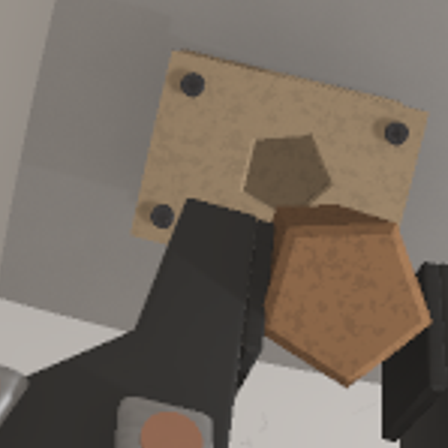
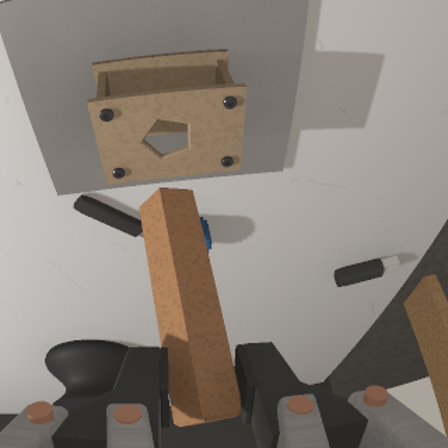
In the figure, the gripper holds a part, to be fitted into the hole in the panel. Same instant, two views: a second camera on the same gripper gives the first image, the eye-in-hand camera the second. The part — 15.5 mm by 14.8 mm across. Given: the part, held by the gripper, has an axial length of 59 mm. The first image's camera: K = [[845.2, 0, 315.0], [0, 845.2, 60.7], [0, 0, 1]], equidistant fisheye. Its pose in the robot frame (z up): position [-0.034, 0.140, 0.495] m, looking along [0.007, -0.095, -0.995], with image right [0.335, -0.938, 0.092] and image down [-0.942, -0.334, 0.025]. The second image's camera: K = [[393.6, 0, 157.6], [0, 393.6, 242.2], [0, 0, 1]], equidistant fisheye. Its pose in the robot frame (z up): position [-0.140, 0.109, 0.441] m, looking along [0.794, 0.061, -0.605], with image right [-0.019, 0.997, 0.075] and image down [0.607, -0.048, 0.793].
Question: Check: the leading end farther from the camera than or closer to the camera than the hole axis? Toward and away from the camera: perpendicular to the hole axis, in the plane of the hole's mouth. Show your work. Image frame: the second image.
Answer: Leading end at x=167, y=200, hole at x=168, y=139
Gap along the axis ≈ 34.6 mm
Pushed straight in, it lands at x=158, y=127
Its miss has a component of 13.0 px closer to the camera
Scale that way ≈ 2.29 px/mm
Offset = 13.0 / 2.29 = 5.7 mm
Final answer: closer

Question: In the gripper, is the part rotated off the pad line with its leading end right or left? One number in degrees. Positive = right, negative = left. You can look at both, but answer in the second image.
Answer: -8

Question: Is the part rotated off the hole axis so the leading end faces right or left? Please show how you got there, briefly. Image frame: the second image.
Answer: Leading end at x=167, y=200
50 mm back along its center line: x=203, y=382
If it were straight, that would be at x=189, y=377
The difference has a component of 13.7 px right
At about 4.59 px/mm, that's 13.7 / 4.59 = 3.0 mm
Its tail end leans asin(3.0 / 50) = 3° that way, so its leading end points left
Final answer: left

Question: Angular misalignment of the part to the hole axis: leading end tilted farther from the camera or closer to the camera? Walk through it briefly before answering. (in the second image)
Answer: If it were straight, the part would be seen about 47° from end-on
It's seen about 56° from end-on
Its tail end leans 56 - 47 = 9° farther from the camera, so its leading end points closer to the camera
Final answer: closer

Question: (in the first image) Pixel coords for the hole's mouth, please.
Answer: x=285, y=174

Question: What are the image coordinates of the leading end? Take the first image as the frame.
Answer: x=308, y=247

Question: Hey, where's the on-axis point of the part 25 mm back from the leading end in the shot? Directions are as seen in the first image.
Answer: x=318, y=262

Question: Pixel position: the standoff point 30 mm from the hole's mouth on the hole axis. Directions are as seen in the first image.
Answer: x=295, y=203

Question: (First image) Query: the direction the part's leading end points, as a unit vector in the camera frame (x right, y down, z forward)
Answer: [-0.06, 0.14, 0.99]

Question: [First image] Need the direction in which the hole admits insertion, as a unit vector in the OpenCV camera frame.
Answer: [-0.09, -0.02, 1.00]

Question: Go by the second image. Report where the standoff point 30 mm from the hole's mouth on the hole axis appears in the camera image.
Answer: x=177, y=201

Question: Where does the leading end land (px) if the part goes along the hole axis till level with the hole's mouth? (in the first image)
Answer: x=293, y=204
